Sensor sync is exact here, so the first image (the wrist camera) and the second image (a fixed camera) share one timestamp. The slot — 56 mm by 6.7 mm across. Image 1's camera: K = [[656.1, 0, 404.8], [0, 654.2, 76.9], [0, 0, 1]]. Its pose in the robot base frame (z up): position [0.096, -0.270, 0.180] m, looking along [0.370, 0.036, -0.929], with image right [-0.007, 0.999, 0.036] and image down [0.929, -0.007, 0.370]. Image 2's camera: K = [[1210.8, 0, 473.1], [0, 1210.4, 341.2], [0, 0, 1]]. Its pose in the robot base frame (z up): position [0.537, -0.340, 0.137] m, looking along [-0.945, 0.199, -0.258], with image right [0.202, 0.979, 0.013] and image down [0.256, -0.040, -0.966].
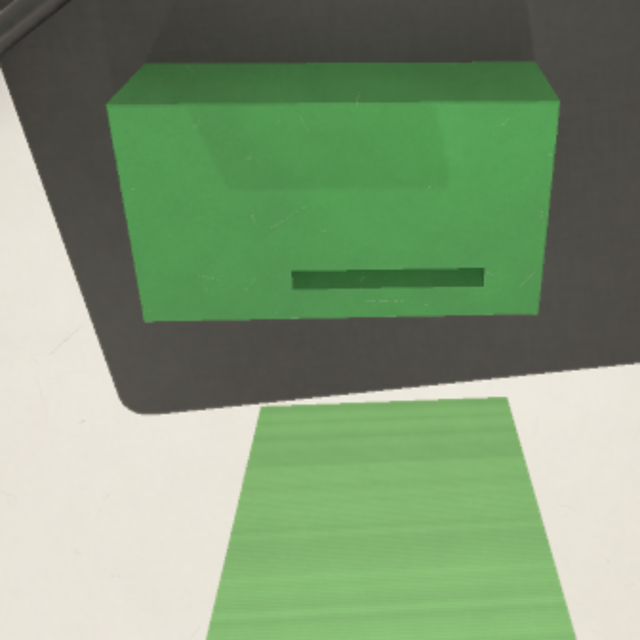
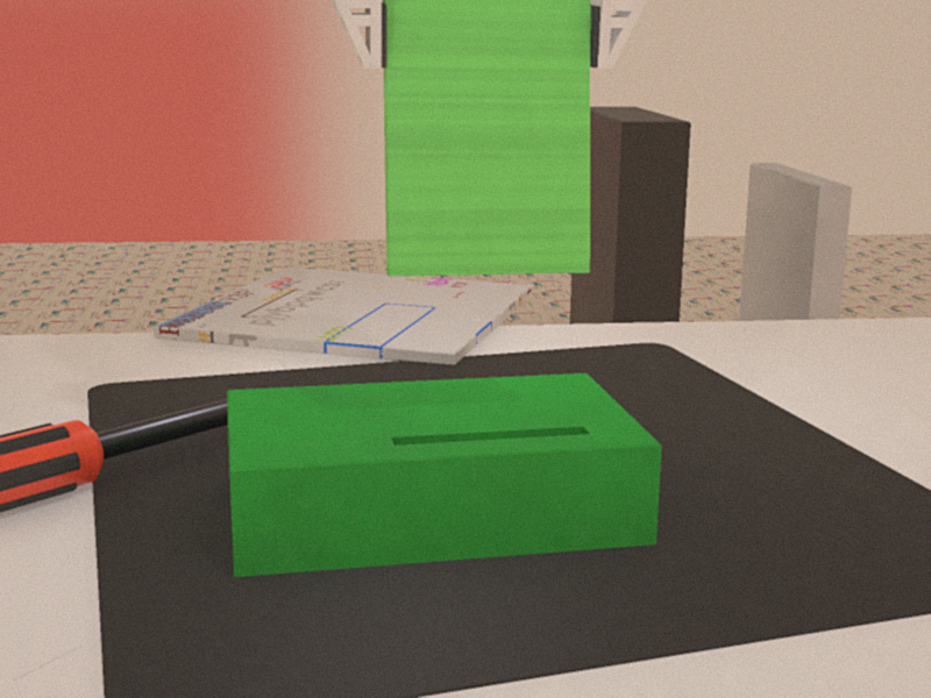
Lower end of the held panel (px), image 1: [385, 412]
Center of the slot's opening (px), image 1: [388, 278]
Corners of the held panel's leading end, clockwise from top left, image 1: [260, 405], [507, 396], [506, 418], [262, 428]
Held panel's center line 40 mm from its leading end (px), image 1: [389, 584]
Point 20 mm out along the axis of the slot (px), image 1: [389, 328]
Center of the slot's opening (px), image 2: [491, 435]
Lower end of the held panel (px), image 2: [488, 273]
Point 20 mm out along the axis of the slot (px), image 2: [492, 367]
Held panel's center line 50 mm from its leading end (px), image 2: [487, 87]
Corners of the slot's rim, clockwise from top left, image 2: [391, 437], [583, 426], [590, 434], [394, 445]
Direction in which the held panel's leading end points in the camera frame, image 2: [0.01, 0.99, 0.11]
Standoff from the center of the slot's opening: 46.5 mm
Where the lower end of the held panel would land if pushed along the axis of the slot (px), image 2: [486, 435]
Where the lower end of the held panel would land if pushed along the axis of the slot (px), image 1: [383, 277]
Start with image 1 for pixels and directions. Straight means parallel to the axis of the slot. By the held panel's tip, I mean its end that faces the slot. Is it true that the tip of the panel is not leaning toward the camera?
Yes
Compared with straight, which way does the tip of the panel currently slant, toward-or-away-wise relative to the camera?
Away from the camera
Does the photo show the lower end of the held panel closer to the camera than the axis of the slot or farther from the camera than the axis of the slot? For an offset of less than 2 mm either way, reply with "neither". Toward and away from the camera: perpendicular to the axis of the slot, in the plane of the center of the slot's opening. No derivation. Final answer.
neither
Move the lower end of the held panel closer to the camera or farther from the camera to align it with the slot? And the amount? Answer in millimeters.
Farther, 0.4 mm
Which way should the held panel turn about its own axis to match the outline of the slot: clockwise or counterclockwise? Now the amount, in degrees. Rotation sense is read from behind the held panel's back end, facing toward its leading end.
Clockwise, 0.4°
